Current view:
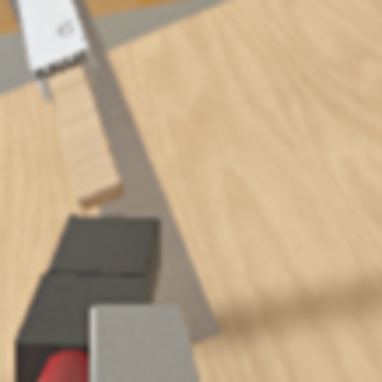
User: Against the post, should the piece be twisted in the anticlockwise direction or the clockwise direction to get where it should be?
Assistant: anticlockwise
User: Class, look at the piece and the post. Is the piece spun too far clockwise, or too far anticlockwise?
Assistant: clockwise
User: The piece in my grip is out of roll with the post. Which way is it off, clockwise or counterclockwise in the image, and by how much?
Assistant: Clockwise, by 22°.
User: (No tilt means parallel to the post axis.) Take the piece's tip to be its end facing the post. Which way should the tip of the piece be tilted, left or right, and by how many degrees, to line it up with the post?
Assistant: Left, 11 degrees
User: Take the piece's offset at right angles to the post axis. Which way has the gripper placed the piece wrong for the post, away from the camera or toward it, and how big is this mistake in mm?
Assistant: Away from the camera, 1.5 mm.
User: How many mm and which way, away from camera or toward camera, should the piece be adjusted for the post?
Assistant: 1.5 mm toward the camera.
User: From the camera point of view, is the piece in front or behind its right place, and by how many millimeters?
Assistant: Behind, 1.5 mm
